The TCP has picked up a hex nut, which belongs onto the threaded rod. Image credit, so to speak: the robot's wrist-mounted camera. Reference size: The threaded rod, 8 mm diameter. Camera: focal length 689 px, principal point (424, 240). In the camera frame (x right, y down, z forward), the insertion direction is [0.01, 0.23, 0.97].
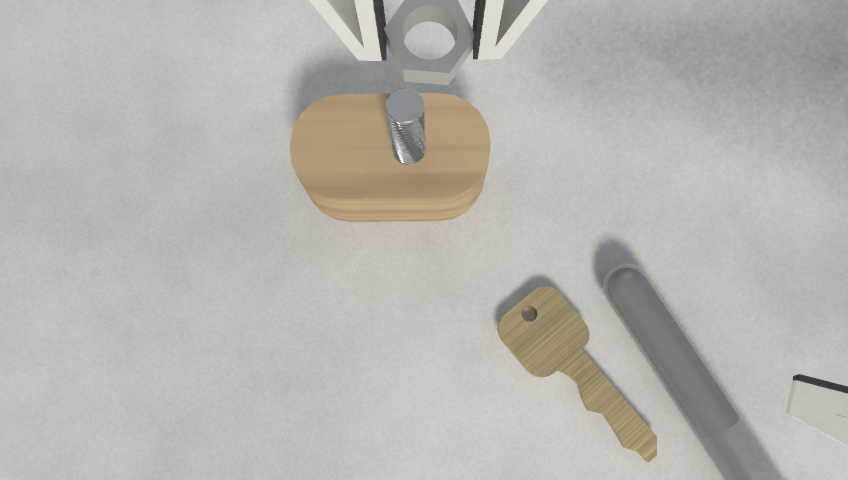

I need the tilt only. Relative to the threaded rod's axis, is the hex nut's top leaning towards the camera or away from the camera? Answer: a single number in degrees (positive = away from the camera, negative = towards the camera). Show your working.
If it were straight, the hex nut would be seen about 29° from end-on
It's seen about 20° from end-on
Its top leans 29 - 20 = 9° towards the camera, so its leading end points away from the camera
Answer: -9
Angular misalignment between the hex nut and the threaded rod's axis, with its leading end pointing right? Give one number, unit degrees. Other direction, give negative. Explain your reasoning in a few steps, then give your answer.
Leading end at (429, 47)
10 mm back along its center line: (430, 24)
If it were straight, that would be at (428, 15)
The difference has a component of 0.6 px right
At about 6.4 px/mm, that's 0.6 / 6.4 = 0.1 mm
Its top leans asin(0.1 / 10) = 1° that way, so its leading end points left
Answer: -1
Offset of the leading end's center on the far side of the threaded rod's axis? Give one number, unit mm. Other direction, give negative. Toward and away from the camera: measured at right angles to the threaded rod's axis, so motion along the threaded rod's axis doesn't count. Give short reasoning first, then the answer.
Leading end at (429, 47), threaded rod at (404, 104)
Gap along the axis ≈ 21.7 mm
Pushed straight on, it lands at (429, 101)
Its miss has a component of 2.3 px away from the camera
Scale that way ≈ 4.61 px/mm
Offset = 2.3 / 4.61 = 0.5 mm
Answer: 0.5
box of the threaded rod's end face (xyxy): [385, 87, 423, 122]
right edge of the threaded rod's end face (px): (423, 103)
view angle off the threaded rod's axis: 24°
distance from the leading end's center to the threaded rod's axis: 5.1 mm
